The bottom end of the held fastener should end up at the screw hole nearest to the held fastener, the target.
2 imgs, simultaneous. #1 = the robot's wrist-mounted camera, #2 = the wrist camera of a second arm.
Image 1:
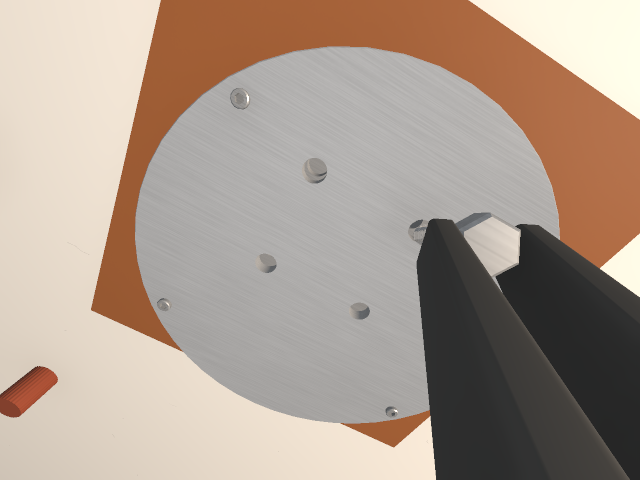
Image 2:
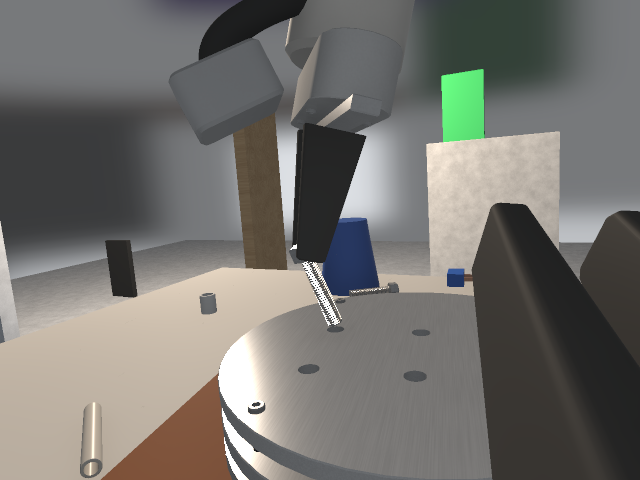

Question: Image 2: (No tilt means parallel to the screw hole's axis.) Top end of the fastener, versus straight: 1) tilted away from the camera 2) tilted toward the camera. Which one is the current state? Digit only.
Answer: 2
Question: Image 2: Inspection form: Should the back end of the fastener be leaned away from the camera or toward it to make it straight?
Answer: The back end should be leaned 4° away from the camera.
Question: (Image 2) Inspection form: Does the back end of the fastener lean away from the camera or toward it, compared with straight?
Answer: The back end leans 4° toward the camera.
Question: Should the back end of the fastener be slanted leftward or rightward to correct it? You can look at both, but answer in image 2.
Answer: It should be slanted rightward.
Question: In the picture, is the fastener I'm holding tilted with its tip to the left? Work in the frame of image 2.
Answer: No
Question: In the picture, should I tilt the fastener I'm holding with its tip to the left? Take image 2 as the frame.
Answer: Yes
